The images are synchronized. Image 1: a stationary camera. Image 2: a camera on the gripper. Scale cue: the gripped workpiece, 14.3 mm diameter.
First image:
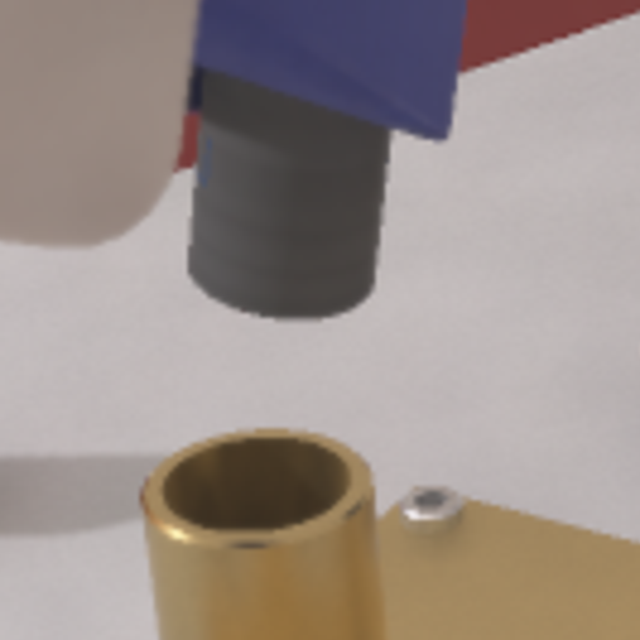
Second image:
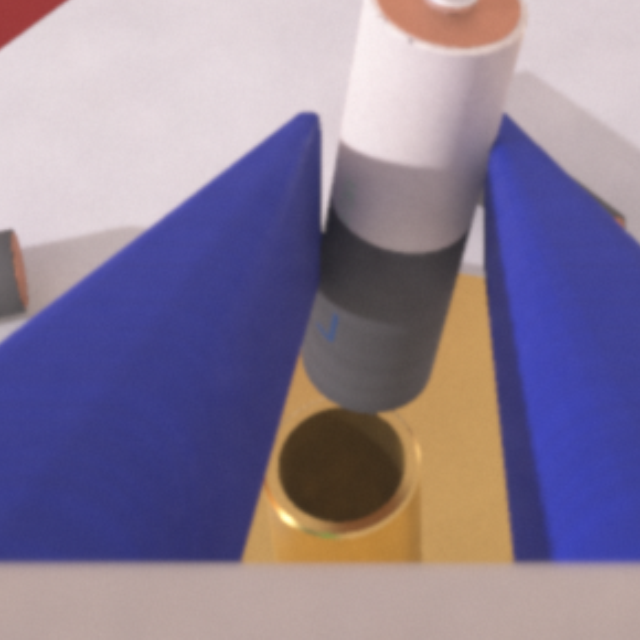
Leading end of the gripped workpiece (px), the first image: (281, 277)
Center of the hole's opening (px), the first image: (257, 484)
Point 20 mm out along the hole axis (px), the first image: (232, 263)
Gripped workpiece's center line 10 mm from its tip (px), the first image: (292, 163)
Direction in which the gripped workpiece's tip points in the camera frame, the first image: [-0.21, 0.83, 0.52]
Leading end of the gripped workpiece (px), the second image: (367, 359)
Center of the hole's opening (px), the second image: (341, 462)
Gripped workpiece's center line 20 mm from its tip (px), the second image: (395, 233)
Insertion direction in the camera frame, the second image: [0.00, 0.77, 0.63]
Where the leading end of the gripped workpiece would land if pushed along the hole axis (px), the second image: (372, 455)
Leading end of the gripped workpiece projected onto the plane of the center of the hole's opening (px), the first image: (302, 483)

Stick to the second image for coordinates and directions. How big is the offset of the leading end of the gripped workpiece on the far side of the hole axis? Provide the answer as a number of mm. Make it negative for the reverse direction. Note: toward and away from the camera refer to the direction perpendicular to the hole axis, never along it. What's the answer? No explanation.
0.6

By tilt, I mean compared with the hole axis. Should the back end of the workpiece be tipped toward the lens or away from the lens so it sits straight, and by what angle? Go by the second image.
Toward the lens, 2°

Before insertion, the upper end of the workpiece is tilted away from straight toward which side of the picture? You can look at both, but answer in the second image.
Right
